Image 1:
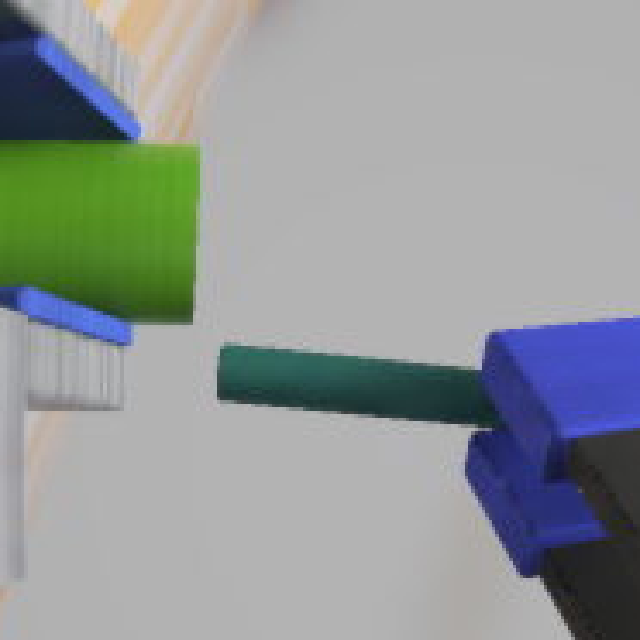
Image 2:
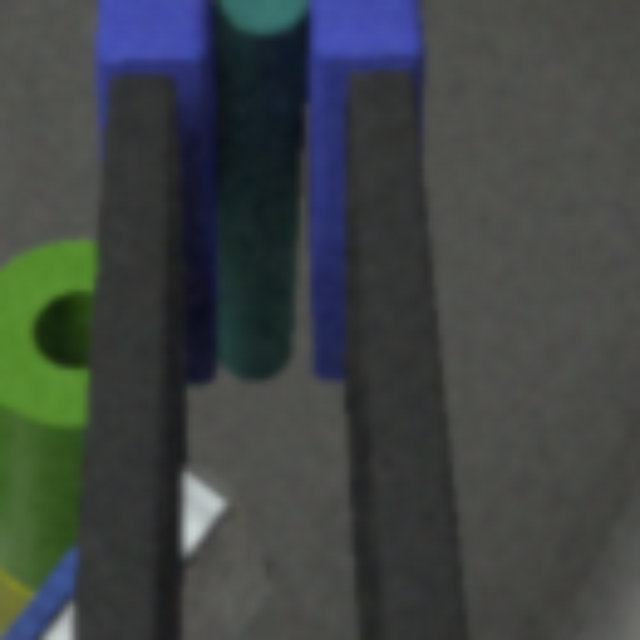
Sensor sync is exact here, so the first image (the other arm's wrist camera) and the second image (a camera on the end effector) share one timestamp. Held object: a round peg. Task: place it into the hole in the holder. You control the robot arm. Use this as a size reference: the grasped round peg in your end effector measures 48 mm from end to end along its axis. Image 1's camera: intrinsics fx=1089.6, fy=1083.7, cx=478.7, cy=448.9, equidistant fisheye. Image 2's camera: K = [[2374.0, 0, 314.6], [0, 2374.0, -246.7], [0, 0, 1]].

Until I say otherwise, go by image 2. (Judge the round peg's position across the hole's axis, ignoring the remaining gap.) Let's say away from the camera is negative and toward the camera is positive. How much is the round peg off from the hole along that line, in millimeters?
+3 mm

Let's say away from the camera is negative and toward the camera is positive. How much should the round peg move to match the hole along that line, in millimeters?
-3 mm

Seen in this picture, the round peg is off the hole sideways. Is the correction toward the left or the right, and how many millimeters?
Toward the left, 13 mm

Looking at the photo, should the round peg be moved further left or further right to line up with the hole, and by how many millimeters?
Further left, 13 mm

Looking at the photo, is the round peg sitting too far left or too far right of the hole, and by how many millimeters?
Too far right, 13 mm

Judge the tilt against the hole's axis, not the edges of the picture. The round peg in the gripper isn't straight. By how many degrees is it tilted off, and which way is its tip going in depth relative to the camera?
11°, tip away from the camera

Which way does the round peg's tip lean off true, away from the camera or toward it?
Away

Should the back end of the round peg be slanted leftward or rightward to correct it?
It should be slanted rightward.

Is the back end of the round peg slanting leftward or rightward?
It slants leftward.

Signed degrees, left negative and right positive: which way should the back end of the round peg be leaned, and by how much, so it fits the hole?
+2°
